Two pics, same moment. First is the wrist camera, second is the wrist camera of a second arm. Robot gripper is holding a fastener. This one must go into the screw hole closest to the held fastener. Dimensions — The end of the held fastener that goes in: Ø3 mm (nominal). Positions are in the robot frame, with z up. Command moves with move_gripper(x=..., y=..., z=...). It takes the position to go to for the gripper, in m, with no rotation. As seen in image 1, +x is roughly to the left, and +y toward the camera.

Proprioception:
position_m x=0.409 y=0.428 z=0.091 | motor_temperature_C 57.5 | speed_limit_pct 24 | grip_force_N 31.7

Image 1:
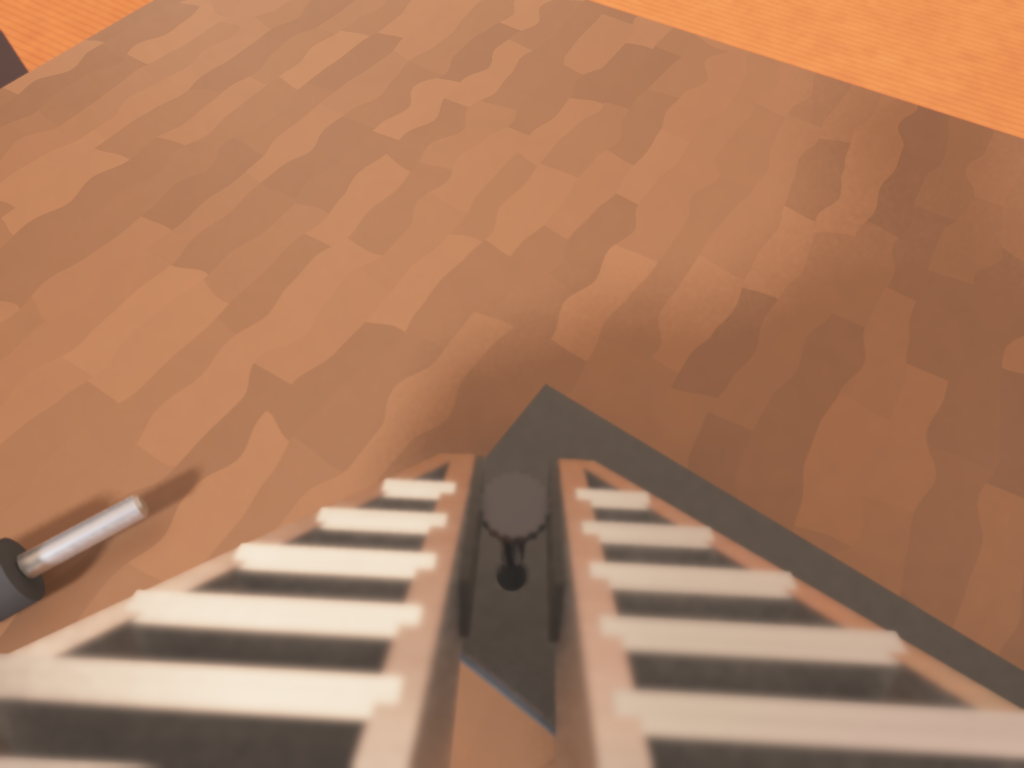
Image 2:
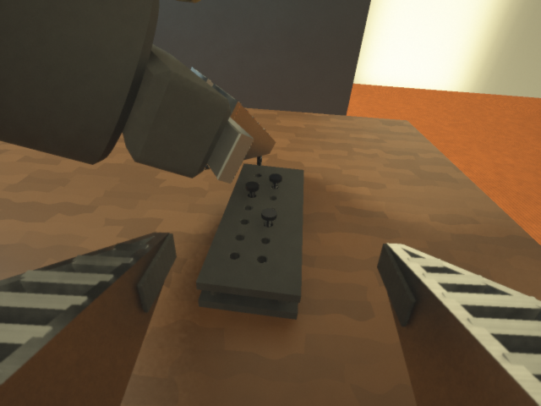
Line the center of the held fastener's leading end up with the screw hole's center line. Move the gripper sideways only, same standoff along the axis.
move_gripper(x=0.409, y=0.428, z=0.091)
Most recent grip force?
31.7 N
